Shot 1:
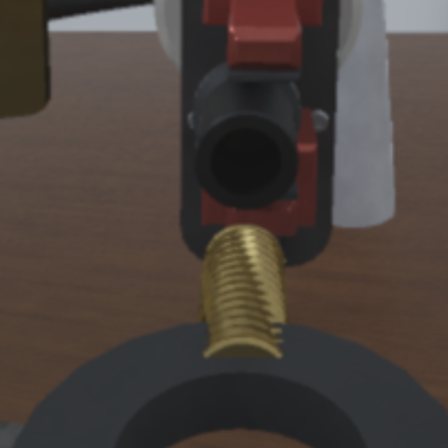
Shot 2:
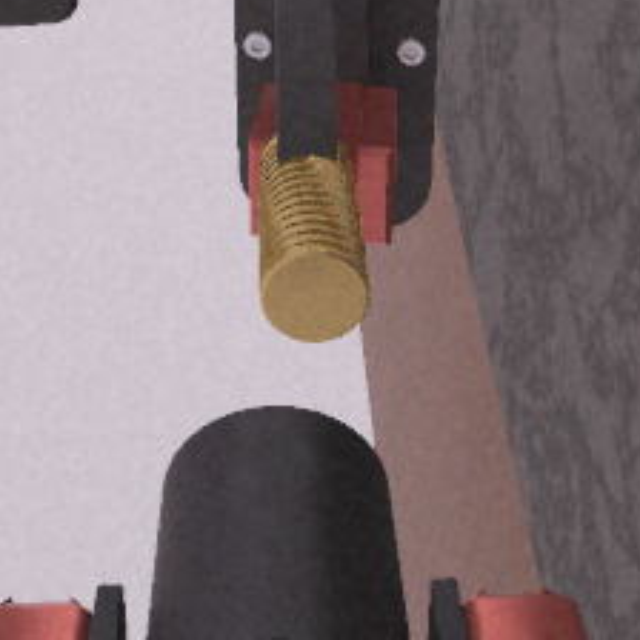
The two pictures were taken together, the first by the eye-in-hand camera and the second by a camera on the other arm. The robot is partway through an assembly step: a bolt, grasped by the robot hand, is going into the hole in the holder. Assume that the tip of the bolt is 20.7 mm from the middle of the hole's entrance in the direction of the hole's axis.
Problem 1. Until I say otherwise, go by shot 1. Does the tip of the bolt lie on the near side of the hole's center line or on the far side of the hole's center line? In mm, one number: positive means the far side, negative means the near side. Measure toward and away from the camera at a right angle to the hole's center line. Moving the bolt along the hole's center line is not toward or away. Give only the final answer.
4

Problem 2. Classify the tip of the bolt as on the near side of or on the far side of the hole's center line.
Far side
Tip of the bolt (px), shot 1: (244, 260)
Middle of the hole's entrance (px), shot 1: (246, 162)
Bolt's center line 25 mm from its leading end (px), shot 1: (241, 402)
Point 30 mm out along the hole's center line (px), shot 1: (244, 273)
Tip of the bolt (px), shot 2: (315, 299)
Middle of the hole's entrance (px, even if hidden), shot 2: (275, 491)
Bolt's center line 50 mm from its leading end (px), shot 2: (297, 56)
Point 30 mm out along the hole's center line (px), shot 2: (271, 238)
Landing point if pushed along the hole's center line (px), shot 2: (329, 490)
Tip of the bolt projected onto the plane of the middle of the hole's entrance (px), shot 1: (245, 185)
